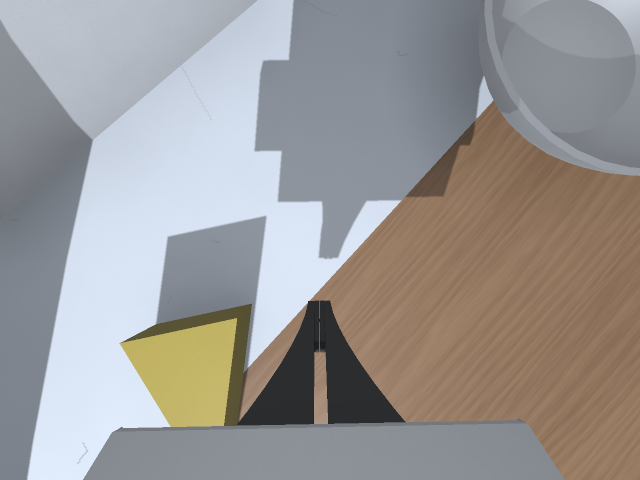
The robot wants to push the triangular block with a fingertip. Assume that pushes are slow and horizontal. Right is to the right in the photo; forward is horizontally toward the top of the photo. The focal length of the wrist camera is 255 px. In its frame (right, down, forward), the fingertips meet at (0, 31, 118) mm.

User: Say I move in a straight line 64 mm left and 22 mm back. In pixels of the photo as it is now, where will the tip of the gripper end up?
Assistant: (180, 353)

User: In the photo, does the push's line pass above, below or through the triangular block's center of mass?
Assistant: Above it

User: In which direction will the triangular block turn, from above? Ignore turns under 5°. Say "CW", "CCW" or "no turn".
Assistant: CCW

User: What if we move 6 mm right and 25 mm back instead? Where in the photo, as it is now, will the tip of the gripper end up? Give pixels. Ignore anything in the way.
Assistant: (332, 358)
